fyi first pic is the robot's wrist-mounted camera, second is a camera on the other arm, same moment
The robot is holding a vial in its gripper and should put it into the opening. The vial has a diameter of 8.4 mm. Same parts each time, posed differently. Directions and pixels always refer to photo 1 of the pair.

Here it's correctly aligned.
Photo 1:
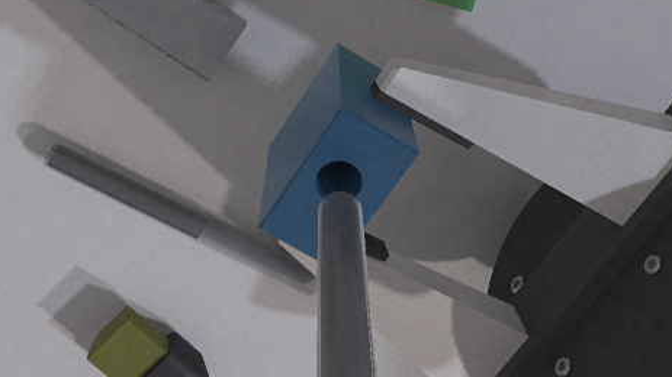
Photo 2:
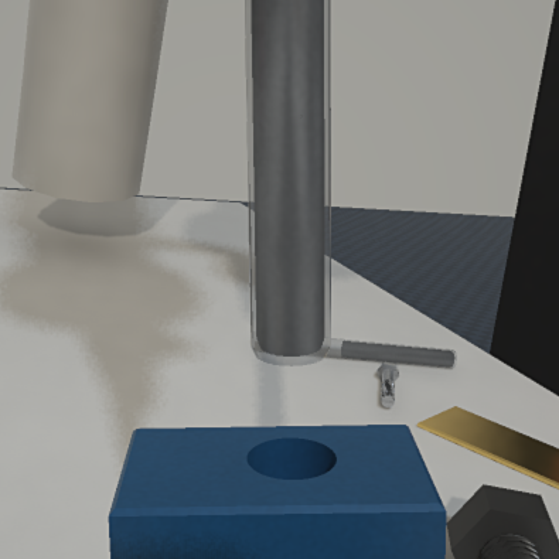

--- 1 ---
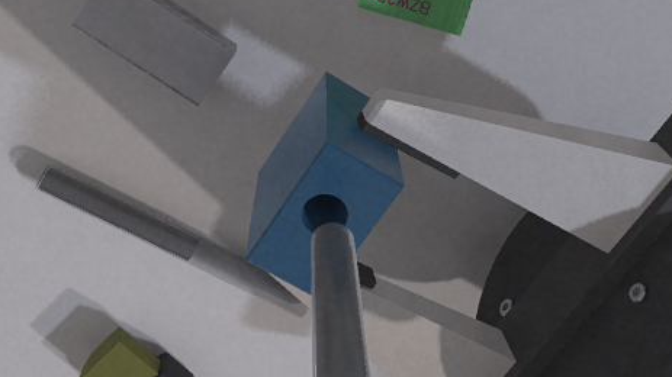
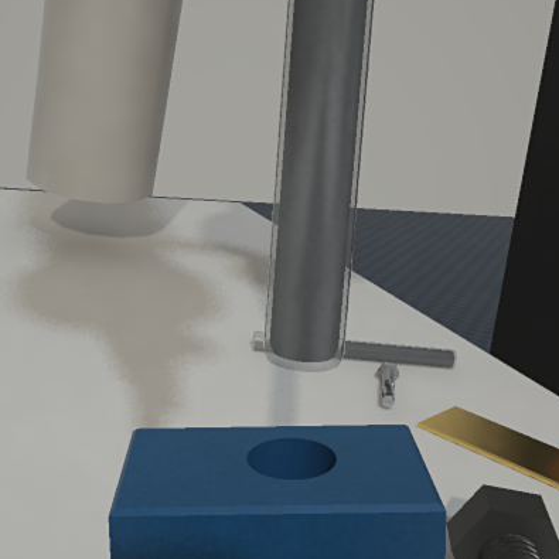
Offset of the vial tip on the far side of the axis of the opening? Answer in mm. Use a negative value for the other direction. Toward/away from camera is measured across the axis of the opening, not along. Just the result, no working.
-0.5
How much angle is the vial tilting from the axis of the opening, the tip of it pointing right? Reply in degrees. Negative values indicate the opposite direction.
-1
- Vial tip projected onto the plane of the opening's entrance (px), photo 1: [331, 213]
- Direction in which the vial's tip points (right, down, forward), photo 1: [-0.02, -0.26, 0.97]

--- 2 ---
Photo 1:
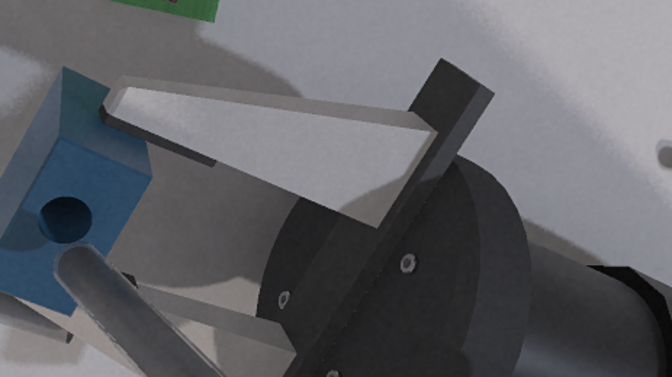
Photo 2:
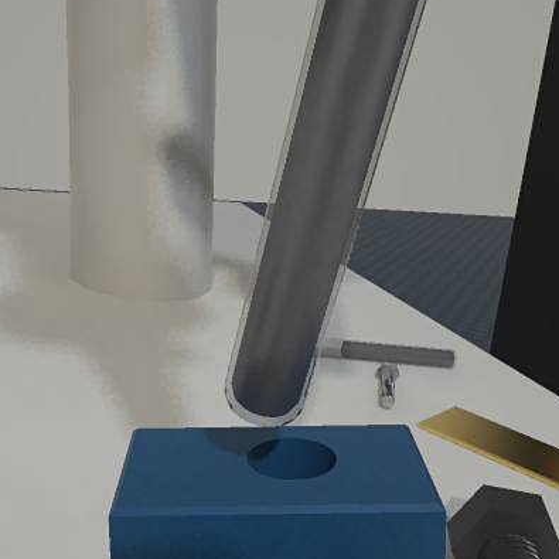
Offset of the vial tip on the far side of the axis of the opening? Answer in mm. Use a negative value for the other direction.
4.3
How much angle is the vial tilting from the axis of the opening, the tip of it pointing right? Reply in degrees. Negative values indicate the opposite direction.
-21
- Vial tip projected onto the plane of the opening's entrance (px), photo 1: [74, 240]
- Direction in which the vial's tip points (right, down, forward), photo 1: [-0.59, -0.24, 0.77]

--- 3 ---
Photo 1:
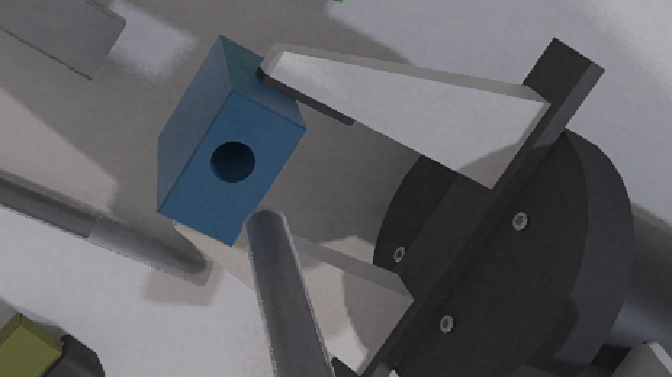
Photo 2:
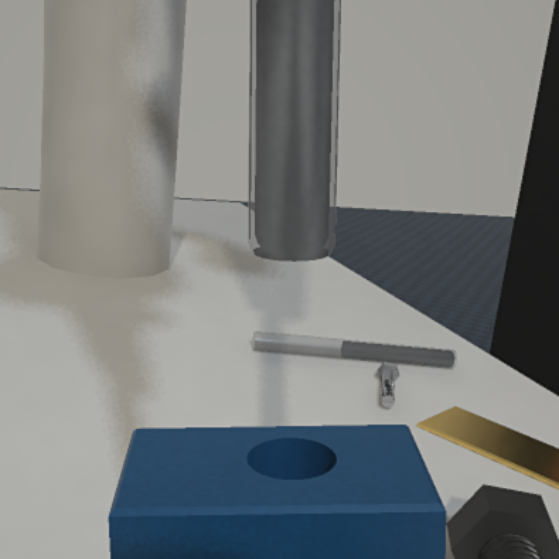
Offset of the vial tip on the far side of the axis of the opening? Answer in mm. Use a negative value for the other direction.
3.4
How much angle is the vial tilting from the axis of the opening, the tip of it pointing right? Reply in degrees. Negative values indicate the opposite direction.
-1
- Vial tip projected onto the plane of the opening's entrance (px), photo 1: [252, 172]
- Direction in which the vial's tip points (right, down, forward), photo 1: [-0.18, -0.31, 0.94]
